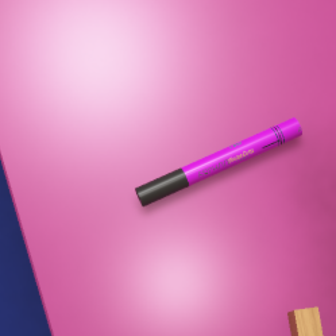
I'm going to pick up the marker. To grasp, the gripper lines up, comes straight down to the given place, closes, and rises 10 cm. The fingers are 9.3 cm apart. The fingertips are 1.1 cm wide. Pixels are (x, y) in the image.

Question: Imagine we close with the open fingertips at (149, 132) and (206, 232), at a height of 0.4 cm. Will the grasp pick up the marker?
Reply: Yes
